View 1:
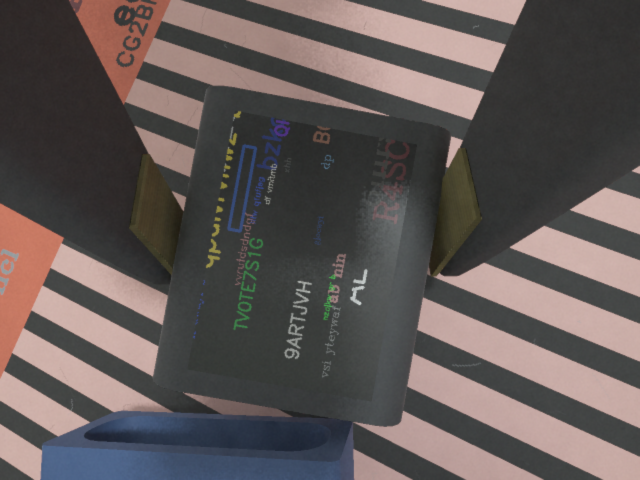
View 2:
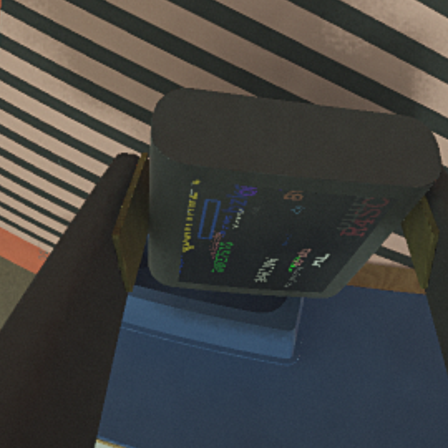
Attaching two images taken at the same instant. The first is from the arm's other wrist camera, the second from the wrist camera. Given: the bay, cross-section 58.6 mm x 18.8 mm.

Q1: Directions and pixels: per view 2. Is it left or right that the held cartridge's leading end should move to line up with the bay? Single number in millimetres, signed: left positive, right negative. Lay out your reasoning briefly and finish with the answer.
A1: Leading end at (249, 265), bay at (194, 271)
Gap along the axis ≈ 8.7 mm
Pushed straight in, it lands at (250, 279)
Its miss has a component of 54.0 px right
Scale that way ≈ 3.3 px/mm
Offset = 54.0 / 3.3 = 16.4 mm
=> 16.4
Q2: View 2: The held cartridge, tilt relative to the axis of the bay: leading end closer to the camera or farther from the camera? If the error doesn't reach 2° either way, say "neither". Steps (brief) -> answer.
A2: Leading end at (249, 265)
50 mm back along its center line: (286, 180)
If it were straight, that would be at (241, 157)
The difference has a component of 26.5 px closer to the camera
At about 3.68 px/mm, that's 26.5 / 3.68 = 7.2 mm
Its tail end leans asin(7.2 / 50) = 8° that way, so its leading end points farther from the camera
=> Farther
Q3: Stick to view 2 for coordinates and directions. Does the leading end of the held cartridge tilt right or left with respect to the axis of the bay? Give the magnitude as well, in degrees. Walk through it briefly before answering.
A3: Leading end at (249, 265)
50 mm back along its center line: (286, 180)
If it were straight, that would be at (241, 157)
The difference has a component of 38.9 px right
At about 4.64 px/mm, that's 38.9 / 4.64 = 8.4 mm
Its tail end leans asin(8.4 / 50) = 10° that way, so its leading end points left
=> Left, 10°
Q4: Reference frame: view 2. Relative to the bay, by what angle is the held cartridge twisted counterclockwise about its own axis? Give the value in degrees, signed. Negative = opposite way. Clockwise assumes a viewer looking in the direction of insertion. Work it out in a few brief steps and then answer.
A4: Across its leading end, its midline runs from (149, 255) to (344, 271)
Matched to the bay, that would run from (153, 236) to (343, 290)
So it's rolled about 12° counterclockwise
=> 12
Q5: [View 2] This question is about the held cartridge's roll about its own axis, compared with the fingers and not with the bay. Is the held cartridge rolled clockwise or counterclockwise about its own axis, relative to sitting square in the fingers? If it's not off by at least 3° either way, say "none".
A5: none
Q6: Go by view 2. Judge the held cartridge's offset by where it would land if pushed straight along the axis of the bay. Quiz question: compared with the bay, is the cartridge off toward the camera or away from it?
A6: Toward it
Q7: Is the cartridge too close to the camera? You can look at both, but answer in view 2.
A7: Yes.
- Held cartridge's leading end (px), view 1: (278, 394)
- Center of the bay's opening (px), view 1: (207, 431)
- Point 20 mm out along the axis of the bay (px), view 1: (208, 344)
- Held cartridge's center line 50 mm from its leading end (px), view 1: (316, 184)
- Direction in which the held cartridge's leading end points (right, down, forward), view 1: [-0.18, 0.98, -0.01]
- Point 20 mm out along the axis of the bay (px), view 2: (185, 237)
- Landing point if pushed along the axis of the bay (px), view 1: (279, 432)
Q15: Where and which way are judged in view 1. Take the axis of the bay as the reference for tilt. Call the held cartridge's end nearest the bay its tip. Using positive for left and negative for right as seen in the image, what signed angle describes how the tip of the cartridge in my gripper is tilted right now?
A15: 10°
